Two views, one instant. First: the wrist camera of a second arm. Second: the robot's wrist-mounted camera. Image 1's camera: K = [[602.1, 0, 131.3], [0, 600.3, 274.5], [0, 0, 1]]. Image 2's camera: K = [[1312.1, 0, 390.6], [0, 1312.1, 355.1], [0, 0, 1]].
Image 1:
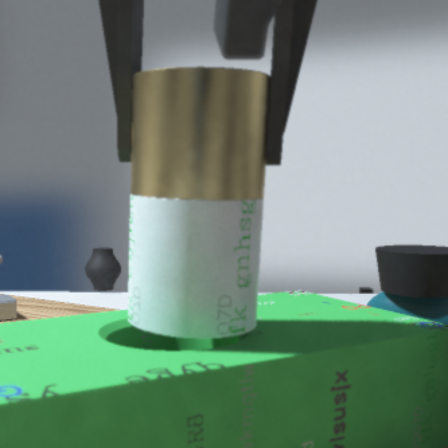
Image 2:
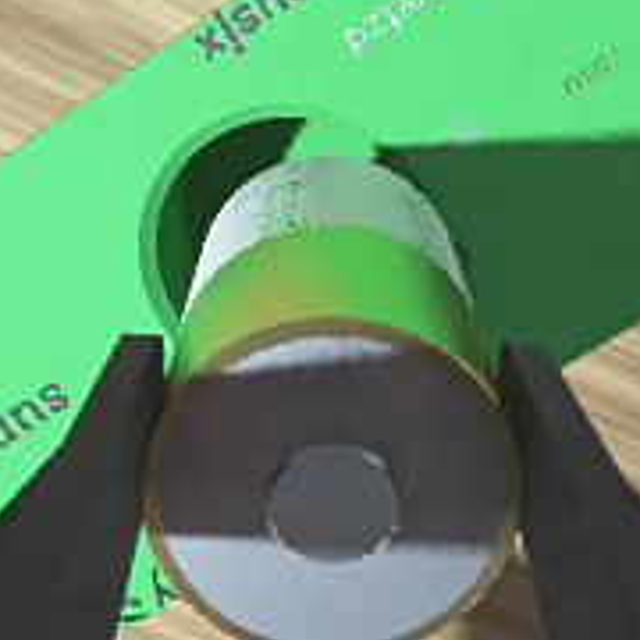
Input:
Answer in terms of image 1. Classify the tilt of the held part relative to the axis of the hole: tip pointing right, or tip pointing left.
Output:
left
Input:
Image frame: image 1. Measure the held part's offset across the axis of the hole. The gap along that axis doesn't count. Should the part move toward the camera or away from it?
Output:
away
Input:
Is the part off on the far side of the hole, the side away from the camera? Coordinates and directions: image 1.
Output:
No
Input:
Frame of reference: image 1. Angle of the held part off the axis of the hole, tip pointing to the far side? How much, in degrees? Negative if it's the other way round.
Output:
2
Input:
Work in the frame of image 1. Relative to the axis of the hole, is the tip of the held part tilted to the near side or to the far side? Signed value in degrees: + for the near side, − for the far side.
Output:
-2
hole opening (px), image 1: [172, 330]
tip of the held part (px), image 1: [191, 321]
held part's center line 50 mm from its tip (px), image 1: [199, 123]
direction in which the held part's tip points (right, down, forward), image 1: [-0.02, 0.98, 0.18]
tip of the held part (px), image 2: [328, 281]
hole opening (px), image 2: [289, 255]
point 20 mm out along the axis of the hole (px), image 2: [278, 301]
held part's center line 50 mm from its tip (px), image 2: [332, 445]
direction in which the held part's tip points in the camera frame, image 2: [-0.05, -0.36, 0.93]
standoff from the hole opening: 3.3 mm
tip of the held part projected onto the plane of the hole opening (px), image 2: [329, 274]
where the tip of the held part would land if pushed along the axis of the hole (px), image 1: [191, 333]
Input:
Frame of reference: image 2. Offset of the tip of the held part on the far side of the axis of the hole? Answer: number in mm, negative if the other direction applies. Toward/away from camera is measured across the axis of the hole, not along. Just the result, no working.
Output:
1.5
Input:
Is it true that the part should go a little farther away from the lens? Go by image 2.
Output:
No
